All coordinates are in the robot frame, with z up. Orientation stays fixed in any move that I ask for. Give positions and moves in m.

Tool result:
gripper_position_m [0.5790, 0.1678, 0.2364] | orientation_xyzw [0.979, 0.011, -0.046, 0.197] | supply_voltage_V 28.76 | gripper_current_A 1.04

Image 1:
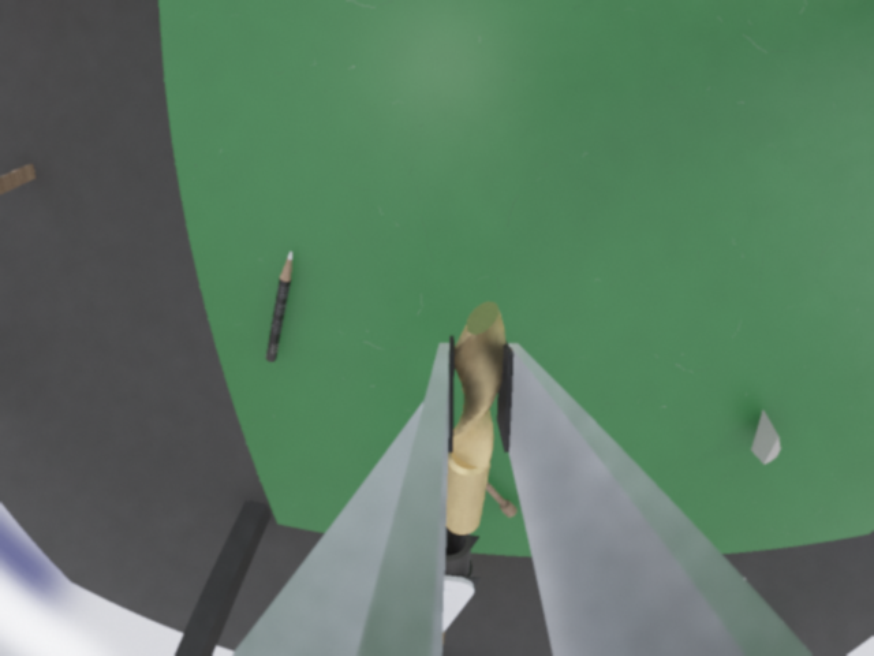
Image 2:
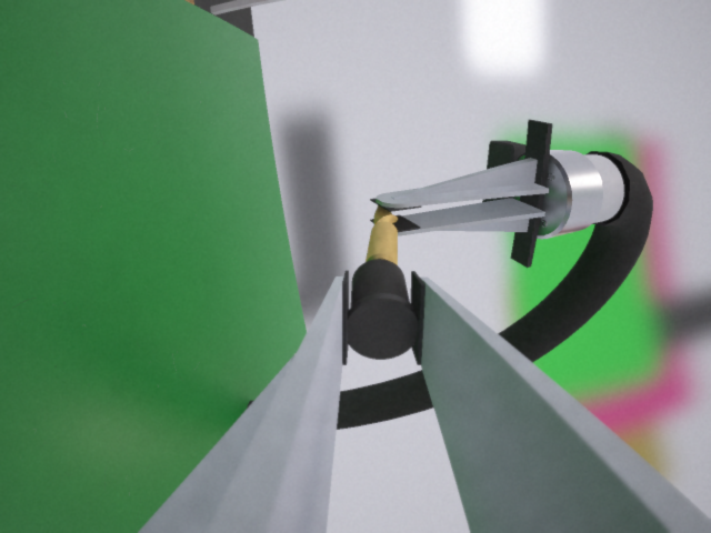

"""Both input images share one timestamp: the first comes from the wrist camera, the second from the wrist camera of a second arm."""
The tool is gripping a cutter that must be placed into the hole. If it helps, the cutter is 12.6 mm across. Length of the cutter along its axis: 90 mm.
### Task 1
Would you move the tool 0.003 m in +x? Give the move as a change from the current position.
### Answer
[0.0030, 0.0000, 0.0000]
